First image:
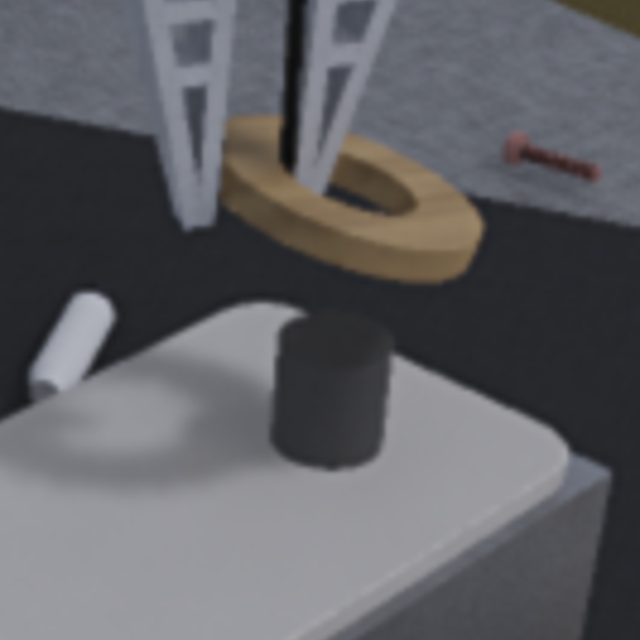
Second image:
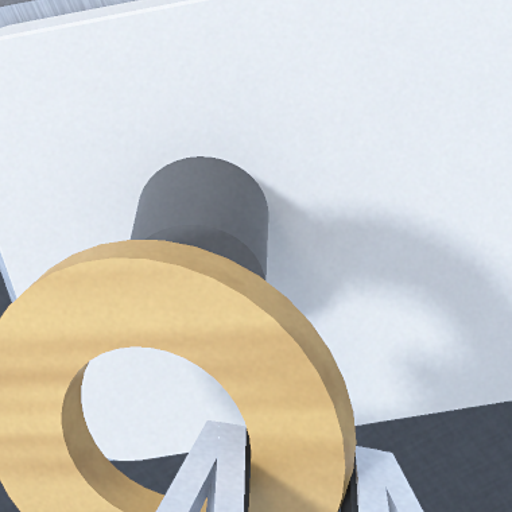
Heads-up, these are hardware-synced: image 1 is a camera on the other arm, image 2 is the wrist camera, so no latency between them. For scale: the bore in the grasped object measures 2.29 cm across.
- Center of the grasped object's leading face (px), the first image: (335, 210)
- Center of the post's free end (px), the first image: (335, 339)
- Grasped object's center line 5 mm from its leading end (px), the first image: (347, 182)
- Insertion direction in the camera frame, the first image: [0.00, 0.81, 0.58]
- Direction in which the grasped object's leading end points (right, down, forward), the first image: [-0.29, 0.80, 0.52]
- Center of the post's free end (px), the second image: (193, 287)
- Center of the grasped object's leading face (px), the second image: (171, 413)
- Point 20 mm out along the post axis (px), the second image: (181, 381)
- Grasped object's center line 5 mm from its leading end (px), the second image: (155, 436)
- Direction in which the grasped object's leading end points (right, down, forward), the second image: [0.27, -0.32, 0.91]
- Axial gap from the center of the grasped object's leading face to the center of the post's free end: 21 mm
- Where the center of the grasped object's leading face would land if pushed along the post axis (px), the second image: (185, 314)
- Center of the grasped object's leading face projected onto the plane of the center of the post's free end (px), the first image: (325, 326)
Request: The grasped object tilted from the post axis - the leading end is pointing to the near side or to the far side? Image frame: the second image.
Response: Far side
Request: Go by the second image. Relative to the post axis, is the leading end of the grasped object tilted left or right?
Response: Right
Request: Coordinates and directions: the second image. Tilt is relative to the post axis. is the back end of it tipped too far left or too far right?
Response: left
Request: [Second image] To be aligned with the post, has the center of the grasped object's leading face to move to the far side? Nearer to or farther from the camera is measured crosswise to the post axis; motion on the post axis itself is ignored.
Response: No
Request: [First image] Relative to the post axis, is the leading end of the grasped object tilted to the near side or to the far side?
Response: Near side
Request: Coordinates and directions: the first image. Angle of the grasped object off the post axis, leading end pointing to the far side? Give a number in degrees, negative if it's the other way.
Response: -5
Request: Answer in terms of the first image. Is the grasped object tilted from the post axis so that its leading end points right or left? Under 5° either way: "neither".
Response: Left
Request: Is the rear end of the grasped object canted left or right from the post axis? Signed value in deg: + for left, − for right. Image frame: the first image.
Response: -16
